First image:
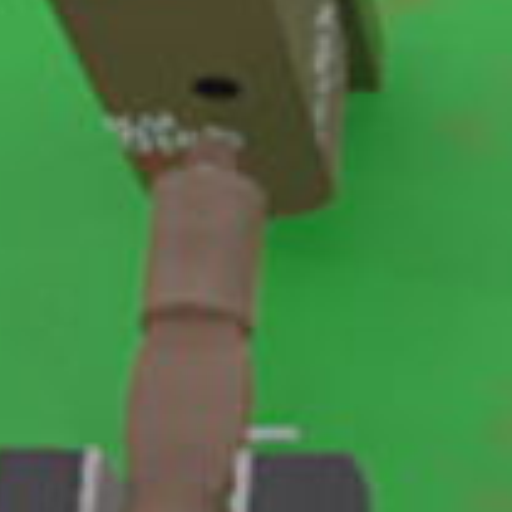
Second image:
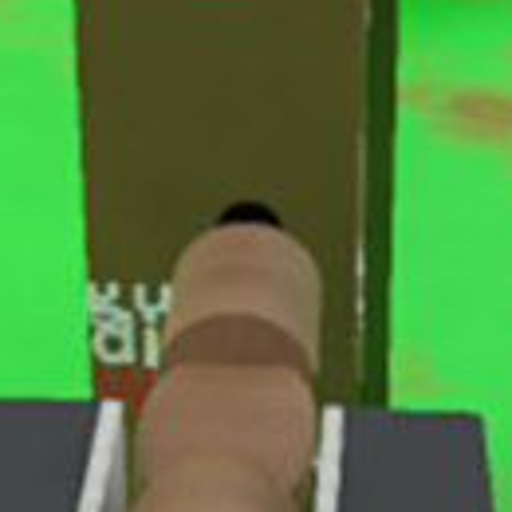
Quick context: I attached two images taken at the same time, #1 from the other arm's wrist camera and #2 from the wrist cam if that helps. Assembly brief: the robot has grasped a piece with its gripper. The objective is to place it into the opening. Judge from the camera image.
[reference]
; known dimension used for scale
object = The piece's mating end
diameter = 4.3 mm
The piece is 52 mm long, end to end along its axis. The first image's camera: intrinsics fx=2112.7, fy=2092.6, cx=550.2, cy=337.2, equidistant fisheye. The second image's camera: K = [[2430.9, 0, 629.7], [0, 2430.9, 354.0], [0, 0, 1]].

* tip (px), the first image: (213, 148)
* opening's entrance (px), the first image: (216, 88)
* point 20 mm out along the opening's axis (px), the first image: (195, 295)
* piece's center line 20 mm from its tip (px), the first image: (192, 359)
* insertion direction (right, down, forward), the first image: [0.02, -0.92, 0.38]
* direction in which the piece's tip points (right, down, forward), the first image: [0.01, -0.90, 0.43]
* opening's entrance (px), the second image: (249, 229)
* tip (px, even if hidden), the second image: (251, 259)
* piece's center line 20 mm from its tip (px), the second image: (232, 404)
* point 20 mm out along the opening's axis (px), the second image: (228, 377)
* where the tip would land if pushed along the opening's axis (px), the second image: (257, 214)
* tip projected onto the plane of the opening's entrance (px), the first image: (220, 81)

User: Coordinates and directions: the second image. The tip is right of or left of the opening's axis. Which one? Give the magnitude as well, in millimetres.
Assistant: right, 0.4 mm

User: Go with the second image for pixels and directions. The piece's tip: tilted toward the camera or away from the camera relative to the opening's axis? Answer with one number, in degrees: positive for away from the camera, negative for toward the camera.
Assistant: 3

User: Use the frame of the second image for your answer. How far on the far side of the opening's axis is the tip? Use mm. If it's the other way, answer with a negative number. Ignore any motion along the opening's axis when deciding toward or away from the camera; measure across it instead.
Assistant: -1.2

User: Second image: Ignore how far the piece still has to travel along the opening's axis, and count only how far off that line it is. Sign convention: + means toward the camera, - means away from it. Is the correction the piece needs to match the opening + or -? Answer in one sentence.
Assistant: The correction is -.
